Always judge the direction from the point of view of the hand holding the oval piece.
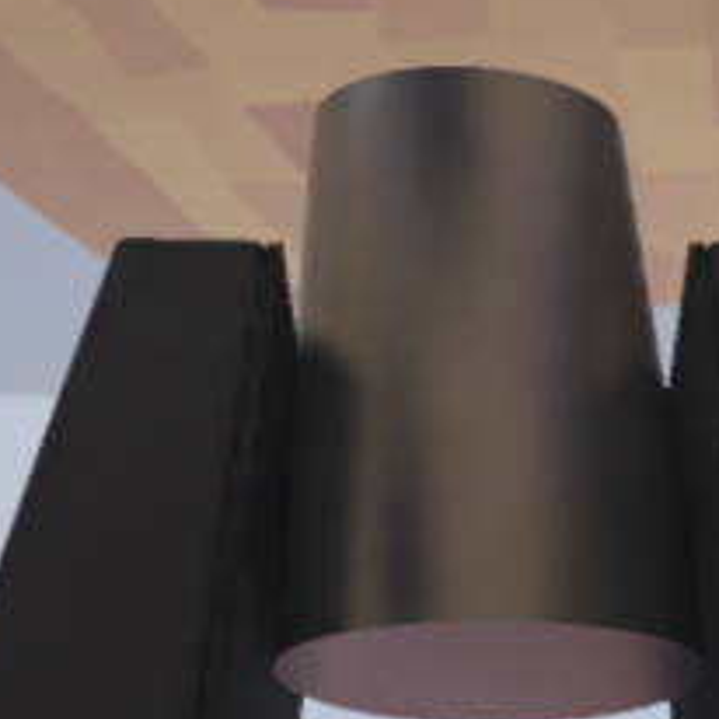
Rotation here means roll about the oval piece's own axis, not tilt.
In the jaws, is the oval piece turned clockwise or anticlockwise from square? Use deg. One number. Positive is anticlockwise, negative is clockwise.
-7
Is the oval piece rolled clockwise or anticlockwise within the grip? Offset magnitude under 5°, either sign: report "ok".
Clockwise
